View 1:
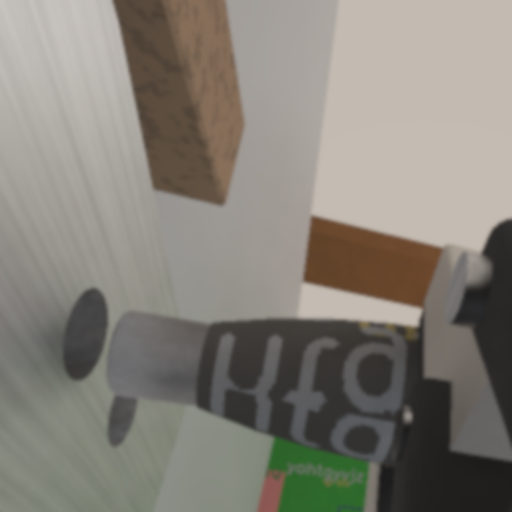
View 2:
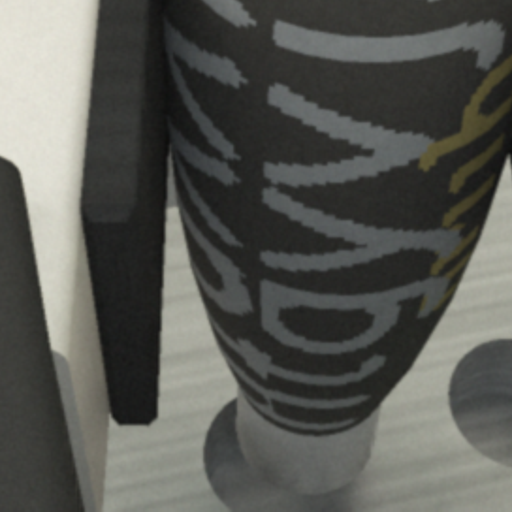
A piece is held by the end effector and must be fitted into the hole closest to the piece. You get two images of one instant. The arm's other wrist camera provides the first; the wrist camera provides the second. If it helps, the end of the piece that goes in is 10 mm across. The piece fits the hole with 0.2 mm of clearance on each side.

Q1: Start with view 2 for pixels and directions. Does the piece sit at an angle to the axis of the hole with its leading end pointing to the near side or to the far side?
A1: Near side

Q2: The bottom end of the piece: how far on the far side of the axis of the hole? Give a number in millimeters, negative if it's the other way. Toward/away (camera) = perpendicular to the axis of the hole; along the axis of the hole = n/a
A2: 0.5

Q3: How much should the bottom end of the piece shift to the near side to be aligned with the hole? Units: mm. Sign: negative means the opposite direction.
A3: 0.5
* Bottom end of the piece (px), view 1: x=122, y=352
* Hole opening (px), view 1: x=87, y=334
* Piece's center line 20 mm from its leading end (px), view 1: x=299, y=379
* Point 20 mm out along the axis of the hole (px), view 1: x=272, y=368
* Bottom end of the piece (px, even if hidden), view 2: x=305, y=430
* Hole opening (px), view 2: x=274, y=453
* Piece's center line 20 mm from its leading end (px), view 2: x=321, y=271
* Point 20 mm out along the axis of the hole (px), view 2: x=281, y=315
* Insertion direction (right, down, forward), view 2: [0.00, 0.70, 0.71]
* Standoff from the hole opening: 3.2 mm
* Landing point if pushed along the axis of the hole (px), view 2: x=303, y=449
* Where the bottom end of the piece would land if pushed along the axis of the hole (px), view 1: x=92, y=346

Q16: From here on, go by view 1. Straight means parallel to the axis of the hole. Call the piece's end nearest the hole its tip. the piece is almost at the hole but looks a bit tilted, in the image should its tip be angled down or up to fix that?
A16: its tip should be angled up.
